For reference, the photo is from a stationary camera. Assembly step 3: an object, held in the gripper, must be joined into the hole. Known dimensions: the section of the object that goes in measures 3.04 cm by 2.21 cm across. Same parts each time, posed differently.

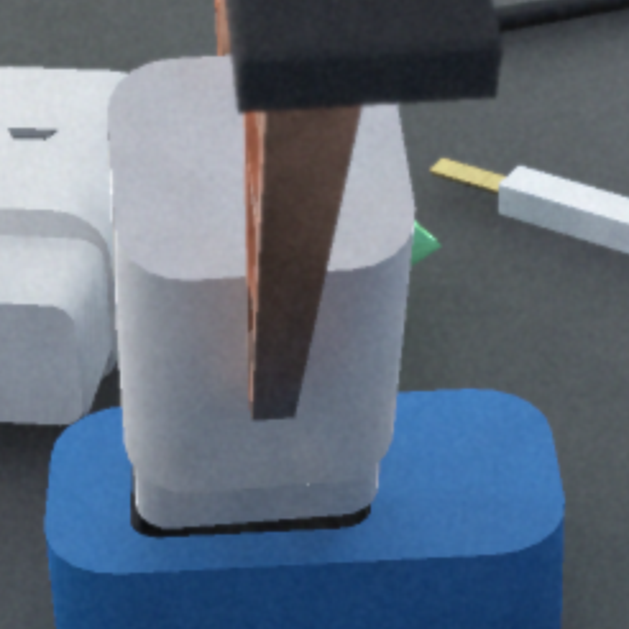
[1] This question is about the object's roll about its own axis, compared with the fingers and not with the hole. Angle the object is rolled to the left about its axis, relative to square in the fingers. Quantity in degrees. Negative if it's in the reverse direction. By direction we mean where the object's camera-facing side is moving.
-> 0
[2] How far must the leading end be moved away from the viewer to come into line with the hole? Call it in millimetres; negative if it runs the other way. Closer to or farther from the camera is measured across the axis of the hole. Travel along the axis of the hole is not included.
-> 4.5
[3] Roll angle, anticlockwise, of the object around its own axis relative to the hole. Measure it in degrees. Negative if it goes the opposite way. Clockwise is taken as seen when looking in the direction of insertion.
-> 4
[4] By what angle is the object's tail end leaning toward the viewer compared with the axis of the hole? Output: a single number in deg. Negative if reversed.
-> 19
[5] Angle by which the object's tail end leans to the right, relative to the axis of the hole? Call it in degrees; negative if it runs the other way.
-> 3

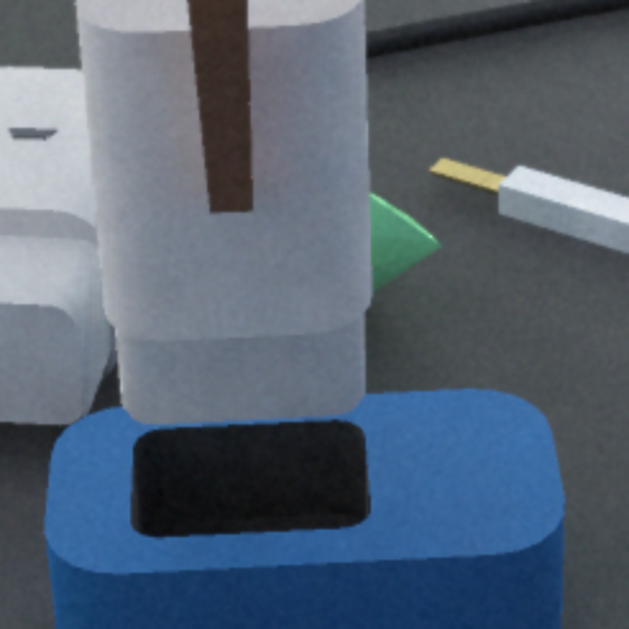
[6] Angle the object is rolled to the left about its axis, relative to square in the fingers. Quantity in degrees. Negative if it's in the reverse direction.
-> 0
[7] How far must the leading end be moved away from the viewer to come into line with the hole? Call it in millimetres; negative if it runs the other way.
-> 0.0
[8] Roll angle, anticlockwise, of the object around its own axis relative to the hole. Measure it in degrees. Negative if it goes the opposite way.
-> 0
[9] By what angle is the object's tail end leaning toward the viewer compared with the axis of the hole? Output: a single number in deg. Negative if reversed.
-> 0
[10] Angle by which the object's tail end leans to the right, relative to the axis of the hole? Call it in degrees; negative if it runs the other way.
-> 0

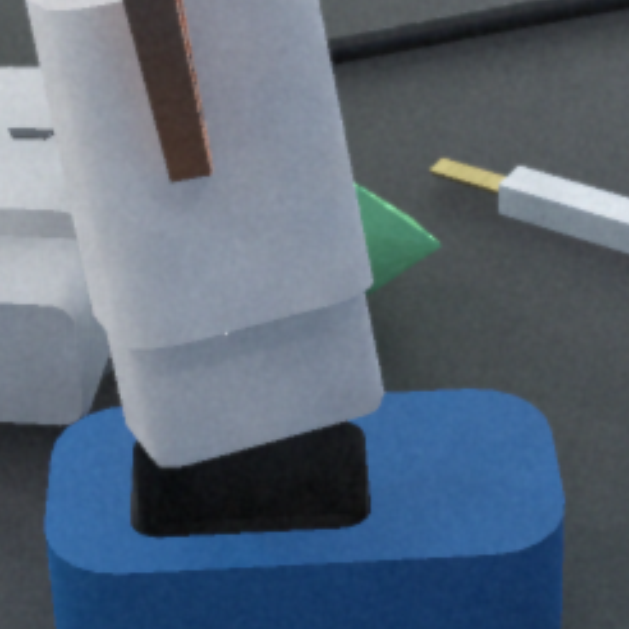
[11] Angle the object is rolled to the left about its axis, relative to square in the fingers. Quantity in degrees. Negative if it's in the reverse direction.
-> -16
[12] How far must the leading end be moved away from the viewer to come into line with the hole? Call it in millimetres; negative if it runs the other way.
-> 4.4
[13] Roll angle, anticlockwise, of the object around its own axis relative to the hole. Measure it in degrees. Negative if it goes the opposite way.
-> 16
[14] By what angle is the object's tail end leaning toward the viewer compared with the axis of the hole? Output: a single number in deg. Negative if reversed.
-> -20
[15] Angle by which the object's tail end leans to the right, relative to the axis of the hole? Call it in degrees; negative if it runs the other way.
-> -8

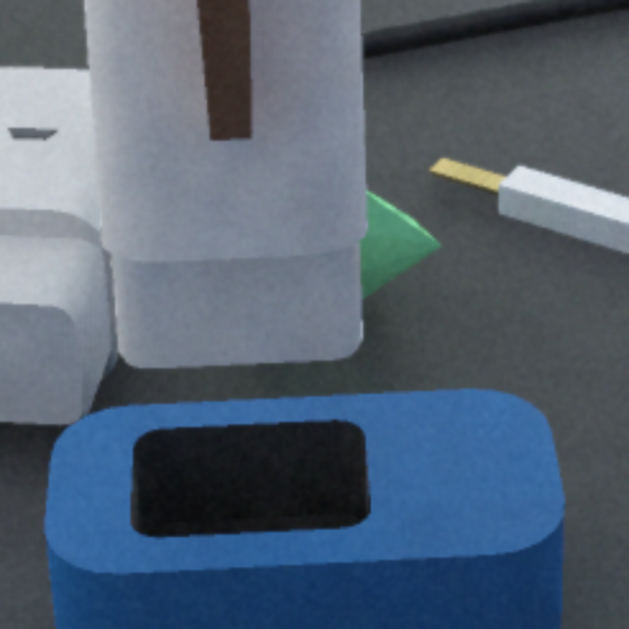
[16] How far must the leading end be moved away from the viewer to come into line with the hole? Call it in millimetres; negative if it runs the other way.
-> -2.3
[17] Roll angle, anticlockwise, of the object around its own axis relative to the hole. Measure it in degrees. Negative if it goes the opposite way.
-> 0
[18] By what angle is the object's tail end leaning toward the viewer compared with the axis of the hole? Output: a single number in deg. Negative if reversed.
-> -11

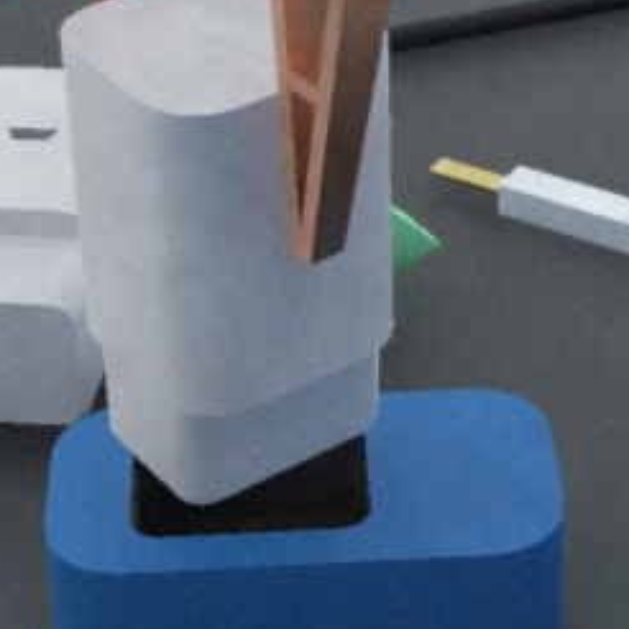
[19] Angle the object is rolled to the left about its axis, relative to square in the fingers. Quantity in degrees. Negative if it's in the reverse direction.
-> 0
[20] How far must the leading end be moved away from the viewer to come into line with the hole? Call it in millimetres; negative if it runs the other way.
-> -0.1
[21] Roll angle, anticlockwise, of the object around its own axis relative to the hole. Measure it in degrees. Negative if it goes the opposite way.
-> 33
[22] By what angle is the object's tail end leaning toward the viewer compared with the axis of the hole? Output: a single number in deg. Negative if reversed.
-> 0
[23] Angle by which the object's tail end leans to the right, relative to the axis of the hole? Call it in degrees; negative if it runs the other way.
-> 0

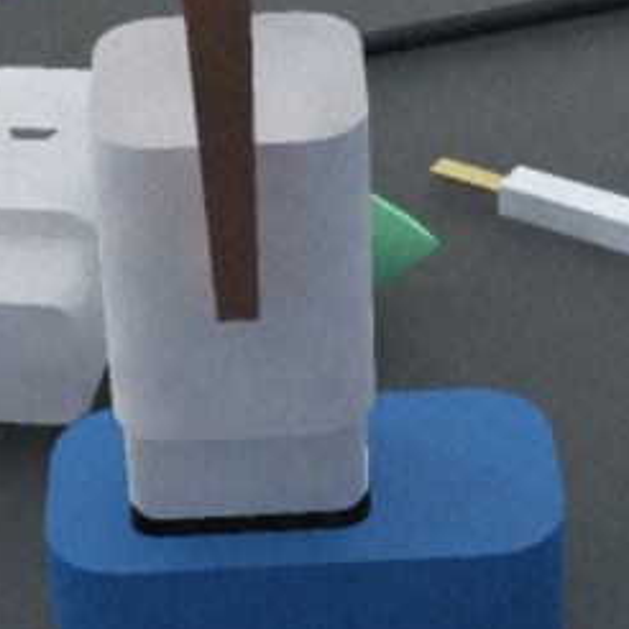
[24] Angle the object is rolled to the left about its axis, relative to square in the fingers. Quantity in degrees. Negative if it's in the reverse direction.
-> 0
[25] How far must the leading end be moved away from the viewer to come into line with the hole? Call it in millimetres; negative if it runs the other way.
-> 0.0
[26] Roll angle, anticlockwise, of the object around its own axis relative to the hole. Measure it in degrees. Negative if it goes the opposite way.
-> 0
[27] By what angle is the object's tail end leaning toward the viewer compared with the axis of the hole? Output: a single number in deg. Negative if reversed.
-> 0
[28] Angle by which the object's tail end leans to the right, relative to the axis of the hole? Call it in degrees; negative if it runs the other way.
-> 0

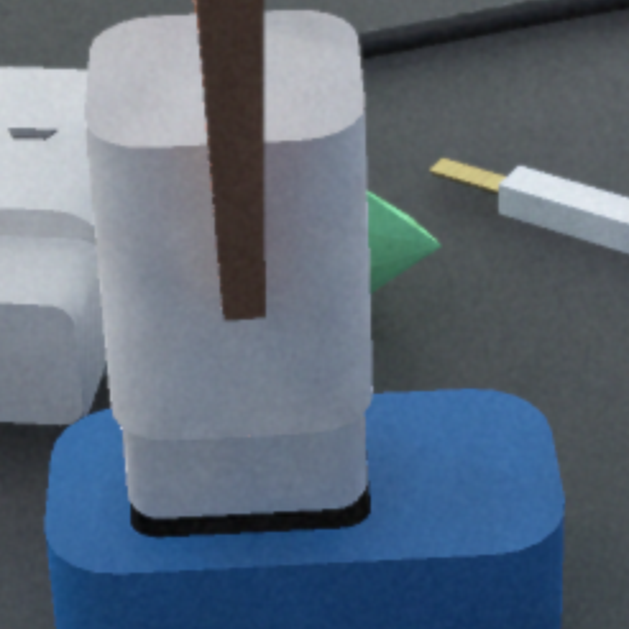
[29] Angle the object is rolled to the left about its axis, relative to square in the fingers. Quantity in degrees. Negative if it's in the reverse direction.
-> 3
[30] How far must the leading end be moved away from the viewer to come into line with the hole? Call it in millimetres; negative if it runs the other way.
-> 0.1
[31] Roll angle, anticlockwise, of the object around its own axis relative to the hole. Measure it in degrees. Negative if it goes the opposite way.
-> 0
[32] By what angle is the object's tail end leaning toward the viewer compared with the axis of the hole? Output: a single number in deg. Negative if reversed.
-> 0
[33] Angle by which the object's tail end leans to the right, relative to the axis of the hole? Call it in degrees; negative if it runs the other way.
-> 0

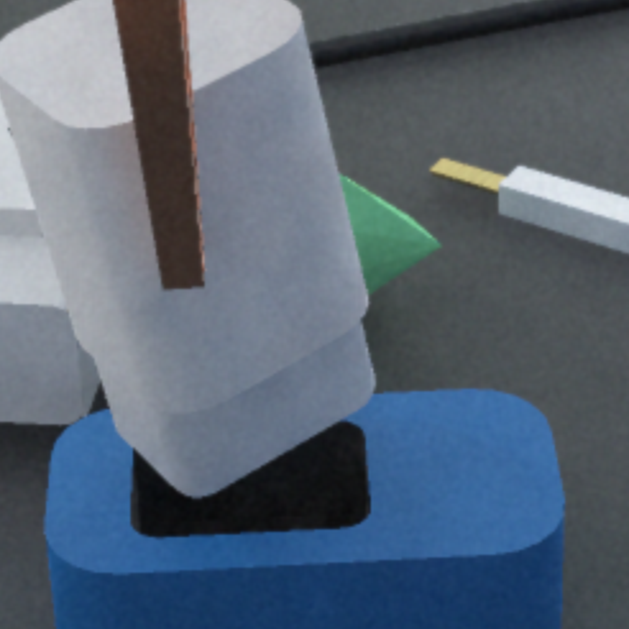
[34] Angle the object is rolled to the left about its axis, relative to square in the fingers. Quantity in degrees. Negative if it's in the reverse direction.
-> -30
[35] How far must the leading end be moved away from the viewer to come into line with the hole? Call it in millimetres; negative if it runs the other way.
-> -4.2
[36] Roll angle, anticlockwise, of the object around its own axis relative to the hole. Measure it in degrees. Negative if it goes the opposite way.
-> 30
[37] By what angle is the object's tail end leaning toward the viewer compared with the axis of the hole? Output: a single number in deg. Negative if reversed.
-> 1
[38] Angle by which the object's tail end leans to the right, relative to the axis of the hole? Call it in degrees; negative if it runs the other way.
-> -10
